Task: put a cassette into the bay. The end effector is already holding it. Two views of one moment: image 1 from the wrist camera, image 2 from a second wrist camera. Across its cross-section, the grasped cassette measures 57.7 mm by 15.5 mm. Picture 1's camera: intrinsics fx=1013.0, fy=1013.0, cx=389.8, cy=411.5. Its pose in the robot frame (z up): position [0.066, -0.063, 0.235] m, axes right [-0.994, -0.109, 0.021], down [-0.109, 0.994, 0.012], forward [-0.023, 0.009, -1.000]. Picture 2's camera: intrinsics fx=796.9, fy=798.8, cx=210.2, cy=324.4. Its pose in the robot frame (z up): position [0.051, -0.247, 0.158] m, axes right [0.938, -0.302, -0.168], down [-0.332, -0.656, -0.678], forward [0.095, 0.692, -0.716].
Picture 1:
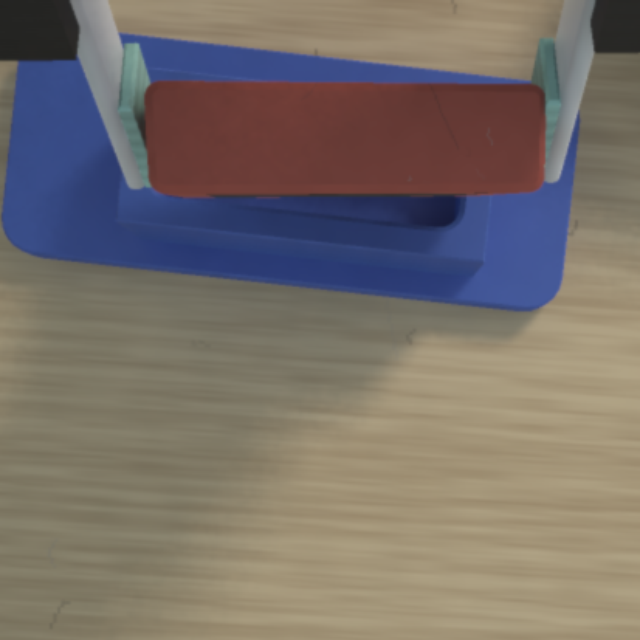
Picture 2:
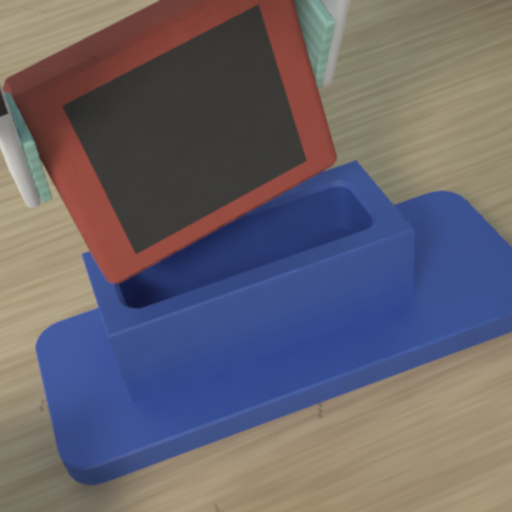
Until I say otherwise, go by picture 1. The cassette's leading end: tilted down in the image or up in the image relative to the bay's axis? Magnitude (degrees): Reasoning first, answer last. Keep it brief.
Leading end at (329, 154)
30 mm back along its center line: (343, 144)
If it were straight, that would be at (322, 107)
The difference has a component of 35.2 px down in the image
At about 6.4 px/mm, that's 35.2 / 6.4 = 5.5 mm
Its top leans asin(5.5 / 30) = 11° that way, so its leading end points up in the image
Final answer: up, 11 degrees
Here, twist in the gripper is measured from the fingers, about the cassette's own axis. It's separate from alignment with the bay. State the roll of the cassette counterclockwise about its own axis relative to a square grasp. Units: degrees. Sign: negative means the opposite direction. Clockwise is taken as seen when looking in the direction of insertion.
-1
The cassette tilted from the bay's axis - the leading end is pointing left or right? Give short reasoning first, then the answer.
Leading end at (329, 154)
30 mm back along its center line: (343, 144)
If it were straight, that would be at (322, 107)
The difference has a component of 20.7 px right
At about 6.39 px/mm, that's 20.7 / 6.39 = 3.2 mm
Its top leans asin(3.2 / 30) = 6° that way, so its leading end points left
Final answer: left
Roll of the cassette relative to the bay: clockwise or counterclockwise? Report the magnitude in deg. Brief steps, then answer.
Across its leading end, its midline runs from (328, 118) to (330, 190)
Matched to the bay, that would run from (333, 118) to (325, 189)
So it's rolled about 7° counterclockwise
Final answer: counterclockwise, 7 degrees
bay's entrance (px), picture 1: (309, 164)
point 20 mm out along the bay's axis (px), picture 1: (302, 137)
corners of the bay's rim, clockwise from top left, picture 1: (159, 99), (468, 134), (457, 228), (149, 193)
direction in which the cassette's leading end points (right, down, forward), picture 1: [-0.13, -0.19, 0.97]
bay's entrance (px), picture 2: (241, 241)
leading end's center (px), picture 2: (216, 212)
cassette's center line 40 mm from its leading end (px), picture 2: (148, 45)
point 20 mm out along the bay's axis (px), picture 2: (228, 171)
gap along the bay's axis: 10.2 mm
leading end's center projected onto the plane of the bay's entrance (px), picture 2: (223, 247)
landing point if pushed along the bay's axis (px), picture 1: (331, 167)
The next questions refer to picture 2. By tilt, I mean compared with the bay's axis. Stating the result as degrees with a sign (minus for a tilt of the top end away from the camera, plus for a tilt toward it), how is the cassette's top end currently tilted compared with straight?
-8°
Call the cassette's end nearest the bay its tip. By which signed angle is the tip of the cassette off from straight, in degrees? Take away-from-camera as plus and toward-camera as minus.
-8°
